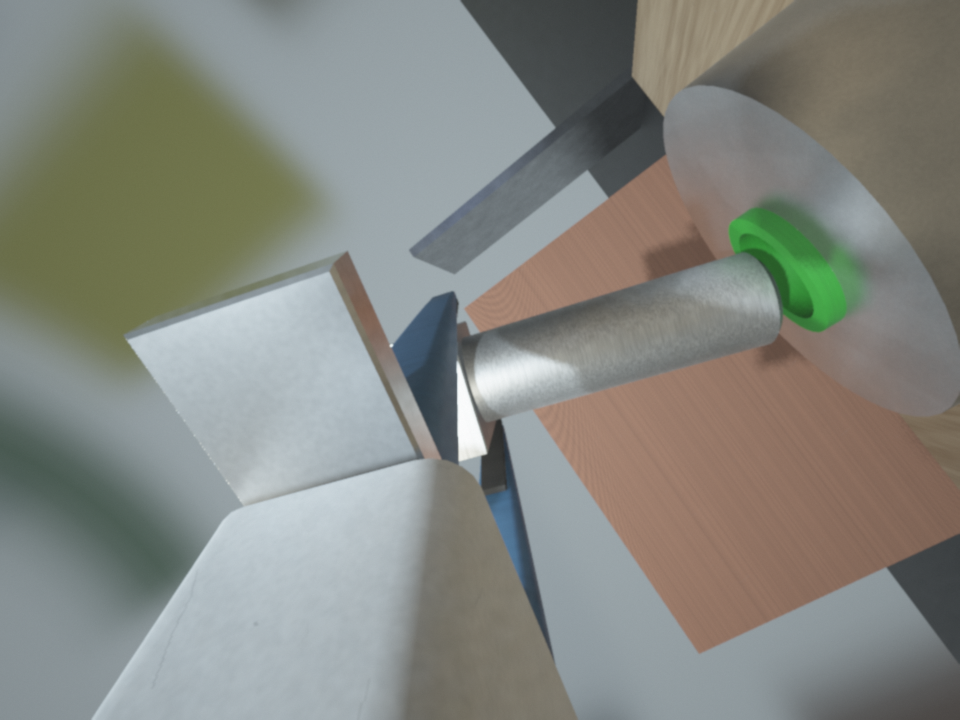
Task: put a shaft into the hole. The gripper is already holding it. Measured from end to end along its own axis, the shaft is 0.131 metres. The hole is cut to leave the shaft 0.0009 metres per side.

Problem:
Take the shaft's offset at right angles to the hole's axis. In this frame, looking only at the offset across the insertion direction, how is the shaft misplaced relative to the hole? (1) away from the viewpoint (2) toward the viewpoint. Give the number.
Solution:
1

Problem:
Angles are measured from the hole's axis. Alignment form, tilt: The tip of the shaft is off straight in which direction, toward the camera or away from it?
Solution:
The tip is off straight by 9.5° away from the camera.

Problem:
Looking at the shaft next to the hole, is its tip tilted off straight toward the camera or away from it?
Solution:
Its tip is tilted off away from the camera.

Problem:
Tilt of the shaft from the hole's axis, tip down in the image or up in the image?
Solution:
Down

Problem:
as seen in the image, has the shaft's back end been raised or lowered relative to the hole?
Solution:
it's been raised.

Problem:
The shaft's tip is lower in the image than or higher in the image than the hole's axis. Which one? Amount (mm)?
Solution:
2.8 mm lower

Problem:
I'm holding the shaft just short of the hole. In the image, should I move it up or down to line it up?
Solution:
up
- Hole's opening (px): [774, 276]
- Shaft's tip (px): [759, 297]
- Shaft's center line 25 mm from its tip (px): [676, 321]
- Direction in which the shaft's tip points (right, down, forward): [0.95, -0.28, -0.14]
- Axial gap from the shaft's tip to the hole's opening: 5.9 mm
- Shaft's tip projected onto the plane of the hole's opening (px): [777, 285]
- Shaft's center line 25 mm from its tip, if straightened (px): [685, 344]
